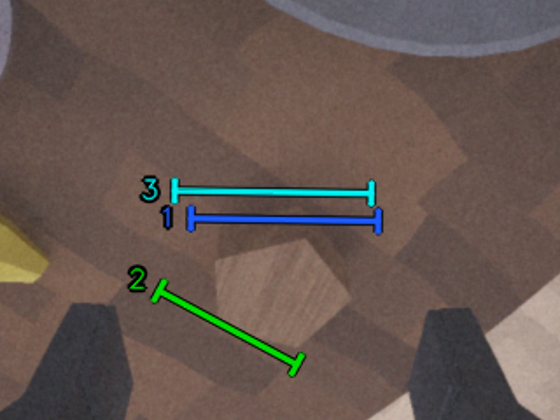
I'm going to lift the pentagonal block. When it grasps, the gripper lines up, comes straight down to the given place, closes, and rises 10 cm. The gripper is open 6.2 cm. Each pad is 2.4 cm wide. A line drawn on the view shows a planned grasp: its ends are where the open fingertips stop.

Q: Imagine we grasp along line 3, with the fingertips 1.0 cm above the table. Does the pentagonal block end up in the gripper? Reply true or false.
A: false
